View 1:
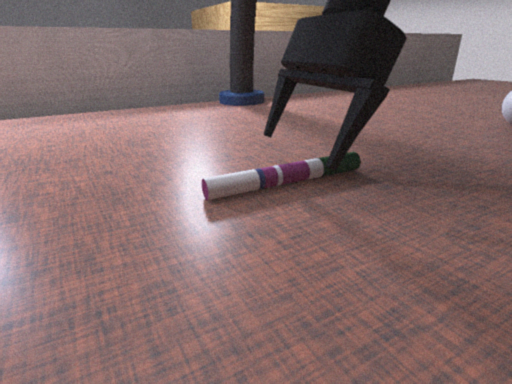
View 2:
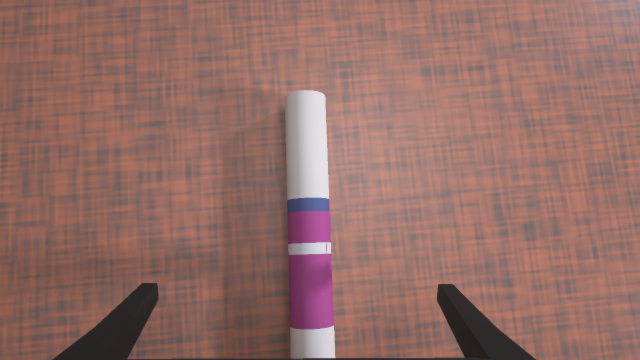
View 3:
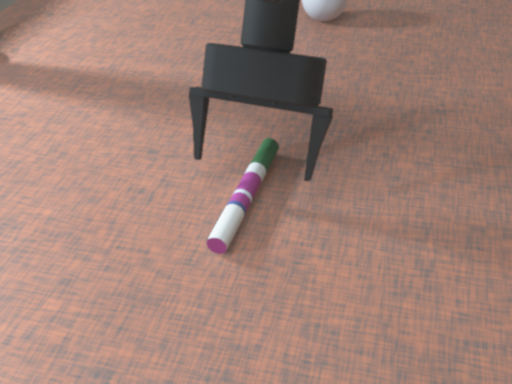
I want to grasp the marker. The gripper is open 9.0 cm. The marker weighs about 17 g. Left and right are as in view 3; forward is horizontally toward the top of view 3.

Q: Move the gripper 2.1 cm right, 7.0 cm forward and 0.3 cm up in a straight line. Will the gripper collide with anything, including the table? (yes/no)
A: no
